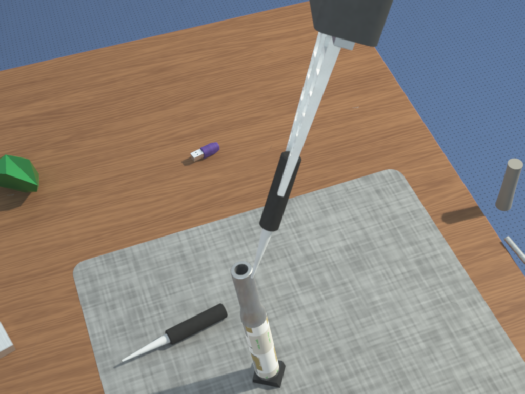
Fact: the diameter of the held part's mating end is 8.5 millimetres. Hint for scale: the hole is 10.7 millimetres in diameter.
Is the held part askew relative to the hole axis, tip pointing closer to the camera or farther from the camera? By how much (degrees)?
Closer, 15°
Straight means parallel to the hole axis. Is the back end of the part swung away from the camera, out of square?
Yes
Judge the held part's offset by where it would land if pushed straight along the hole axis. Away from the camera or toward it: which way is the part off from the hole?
toward
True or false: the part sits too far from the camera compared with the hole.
False
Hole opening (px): (241, 269)
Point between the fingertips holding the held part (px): (280, 188)
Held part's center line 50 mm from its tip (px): (270, 221)
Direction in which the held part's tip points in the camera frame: [-0.27, 0.85, 0.46]
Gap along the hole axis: 4.0 mm
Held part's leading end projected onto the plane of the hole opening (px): (252, 280)
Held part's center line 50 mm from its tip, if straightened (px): (241, 234)
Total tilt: 30°
